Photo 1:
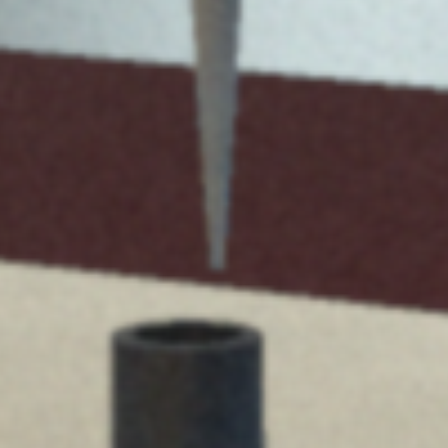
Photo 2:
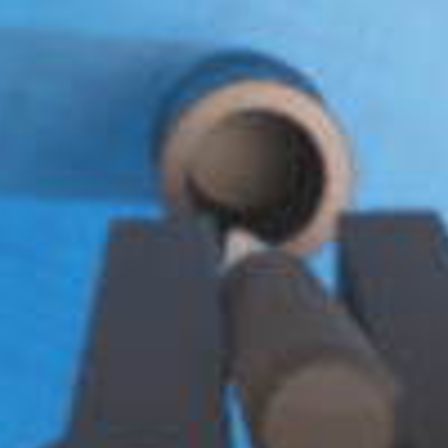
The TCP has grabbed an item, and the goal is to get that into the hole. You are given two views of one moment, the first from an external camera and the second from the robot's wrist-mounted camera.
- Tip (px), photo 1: [217, 267]
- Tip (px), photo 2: [237, 238]
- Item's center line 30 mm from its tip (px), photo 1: [216, 43]
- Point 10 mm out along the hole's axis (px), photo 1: [186, 260]
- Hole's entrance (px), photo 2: [256, 178]
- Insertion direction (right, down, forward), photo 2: [0.01, -0.07, 1.00]
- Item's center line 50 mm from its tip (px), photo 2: [280, 328]
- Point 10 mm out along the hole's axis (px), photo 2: [260, 187]
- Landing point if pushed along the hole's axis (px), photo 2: [234, 226]
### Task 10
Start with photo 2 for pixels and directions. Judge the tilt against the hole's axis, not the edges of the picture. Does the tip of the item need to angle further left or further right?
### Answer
Further right
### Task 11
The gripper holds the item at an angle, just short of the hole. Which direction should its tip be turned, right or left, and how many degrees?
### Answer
Right, 2 degrees
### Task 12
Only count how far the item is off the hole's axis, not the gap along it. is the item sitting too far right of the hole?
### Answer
no
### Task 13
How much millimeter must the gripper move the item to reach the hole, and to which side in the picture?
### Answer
2 mm to the right
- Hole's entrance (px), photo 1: [186, 333]
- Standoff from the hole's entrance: 10 mm
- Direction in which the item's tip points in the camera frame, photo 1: [0.01, 1.00, 0.07]
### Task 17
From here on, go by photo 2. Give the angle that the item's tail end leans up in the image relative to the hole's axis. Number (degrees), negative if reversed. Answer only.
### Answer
0
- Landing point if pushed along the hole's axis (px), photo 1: [217, 339]
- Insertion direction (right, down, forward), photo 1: [0.01, 0.99, 0.11]
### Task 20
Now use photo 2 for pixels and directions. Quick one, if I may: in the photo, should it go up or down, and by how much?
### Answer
Up, 5 mm
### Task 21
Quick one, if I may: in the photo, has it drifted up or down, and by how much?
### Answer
Down, 5 mm
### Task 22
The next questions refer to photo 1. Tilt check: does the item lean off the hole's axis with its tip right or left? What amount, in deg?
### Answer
0°
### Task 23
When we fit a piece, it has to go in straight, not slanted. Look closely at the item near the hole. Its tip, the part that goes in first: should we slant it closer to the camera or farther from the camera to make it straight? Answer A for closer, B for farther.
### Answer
B
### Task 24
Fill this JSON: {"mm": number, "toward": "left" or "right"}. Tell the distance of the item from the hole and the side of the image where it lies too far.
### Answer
{"mm": 4, "toward": "right"}
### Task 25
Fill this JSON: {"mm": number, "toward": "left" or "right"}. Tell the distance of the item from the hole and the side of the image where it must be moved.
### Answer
{"mm": 4, "toward": "left"}
